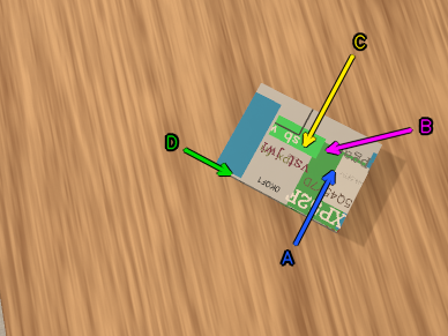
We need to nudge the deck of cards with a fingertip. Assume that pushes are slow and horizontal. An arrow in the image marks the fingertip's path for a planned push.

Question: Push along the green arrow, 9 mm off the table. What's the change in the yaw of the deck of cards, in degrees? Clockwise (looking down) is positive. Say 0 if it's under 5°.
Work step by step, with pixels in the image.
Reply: The push goes from [185, 150] to [229, 173].
In the image, it goes mostly right.
The center of mass is at [298, 157].
The push's line passes below the center of mass.
Pushing right, below the center of mass, turns it counterclockwise.
Answer: -9
